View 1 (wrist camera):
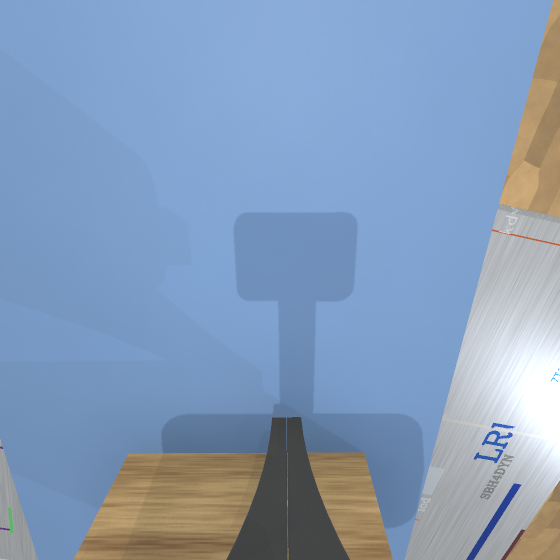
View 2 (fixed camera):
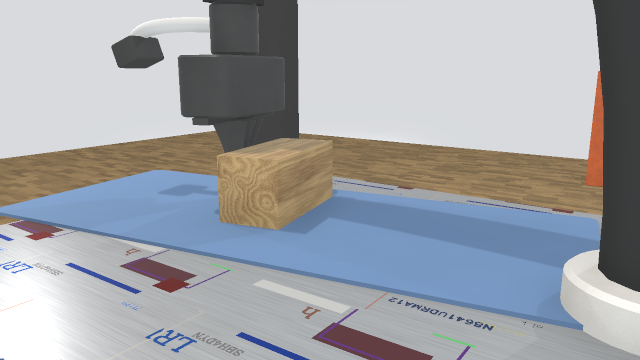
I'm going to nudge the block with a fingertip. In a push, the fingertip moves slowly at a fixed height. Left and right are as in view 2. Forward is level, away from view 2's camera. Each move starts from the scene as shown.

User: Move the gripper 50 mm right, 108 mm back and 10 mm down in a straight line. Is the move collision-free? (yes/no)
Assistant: no

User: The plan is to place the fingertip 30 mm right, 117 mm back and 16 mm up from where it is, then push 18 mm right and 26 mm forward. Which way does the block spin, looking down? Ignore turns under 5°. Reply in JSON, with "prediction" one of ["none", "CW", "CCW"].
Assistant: {"prediction": "CCW"}

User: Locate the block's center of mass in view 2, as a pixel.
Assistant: (280, 178)

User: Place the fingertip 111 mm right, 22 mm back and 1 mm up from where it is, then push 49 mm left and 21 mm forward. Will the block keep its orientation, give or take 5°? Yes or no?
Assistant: No

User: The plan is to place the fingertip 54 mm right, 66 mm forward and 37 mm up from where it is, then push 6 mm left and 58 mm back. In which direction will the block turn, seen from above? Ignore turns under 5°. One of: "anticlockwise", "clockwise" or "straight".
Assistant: straight

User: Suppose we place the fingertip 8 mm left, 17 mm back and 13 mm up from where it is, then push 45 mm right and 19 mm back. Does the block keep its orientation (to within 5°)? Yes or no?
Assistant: Yes

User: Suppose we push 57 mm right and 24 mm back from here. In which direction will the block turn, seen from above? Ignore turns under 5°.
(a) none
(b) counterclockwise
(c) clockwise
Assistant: c

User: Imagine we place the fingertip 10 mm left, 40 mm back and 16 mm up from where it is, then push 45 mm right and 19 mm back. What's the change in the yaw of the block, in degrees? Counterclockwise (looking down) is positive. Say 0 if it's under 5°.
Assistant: 25

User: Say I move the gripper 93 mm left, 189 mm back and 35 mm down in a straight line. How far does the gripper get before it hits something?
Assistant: About 79 mm

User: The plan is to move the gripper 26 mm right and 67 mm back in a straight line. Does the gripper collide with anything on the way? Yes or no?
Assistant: Yes

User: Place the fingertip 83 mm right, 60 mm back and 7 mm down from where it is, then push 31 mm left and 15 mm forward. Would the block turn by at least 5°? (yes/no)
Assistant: no

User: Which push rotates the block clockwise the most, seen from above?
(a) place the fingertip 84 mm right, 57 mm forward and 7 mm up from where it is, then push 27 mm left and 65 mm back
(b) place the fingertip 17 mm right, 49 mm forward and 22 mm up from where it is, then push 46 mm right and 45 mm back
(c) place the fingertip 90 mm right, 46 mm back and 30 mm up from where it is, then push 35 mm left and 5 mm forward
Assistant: (b)

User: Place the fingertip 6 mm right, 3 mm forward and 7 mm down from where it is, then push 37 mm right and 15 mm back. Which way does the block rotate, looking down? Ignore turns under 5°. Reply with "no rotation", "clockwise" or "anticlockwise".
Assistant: clockwise
